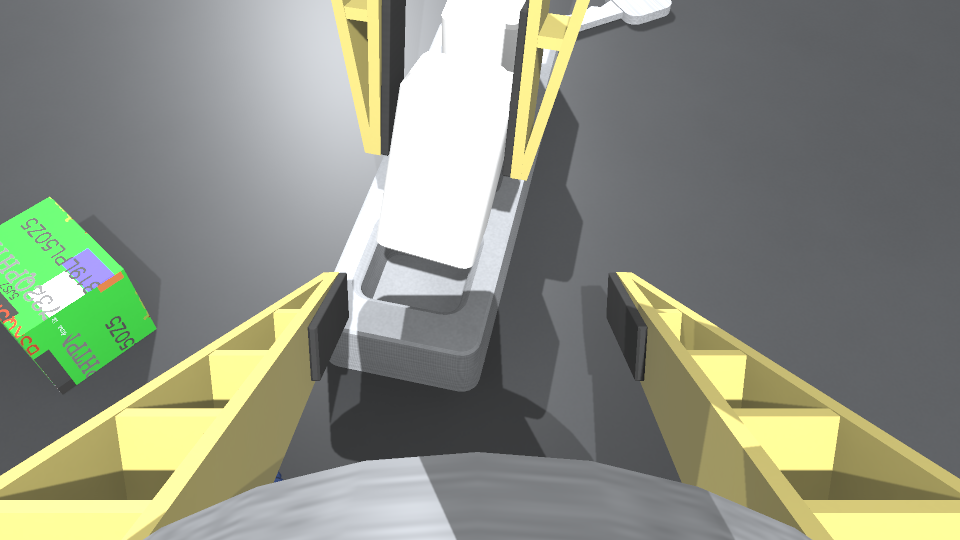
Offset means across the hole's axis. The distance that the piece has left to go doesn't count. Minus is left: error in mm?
3.7 mm
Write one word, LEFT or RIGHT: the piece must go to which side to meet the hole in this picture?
LEFT
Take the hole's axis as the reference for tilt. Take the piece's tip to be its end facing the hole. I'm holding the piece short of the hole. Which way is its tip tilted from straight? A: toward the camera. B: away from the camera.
A
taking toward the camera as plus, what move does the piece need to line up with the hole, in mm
-1.8 mm
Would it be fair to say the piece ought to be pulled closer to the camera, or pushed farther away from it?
pushed
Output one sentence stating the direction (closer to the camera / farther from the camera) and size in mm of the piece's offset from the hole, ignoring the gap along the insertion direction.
The piece is 1.8 mm closer to the camera.
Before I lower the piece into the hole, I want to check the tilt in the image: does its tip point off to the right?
No
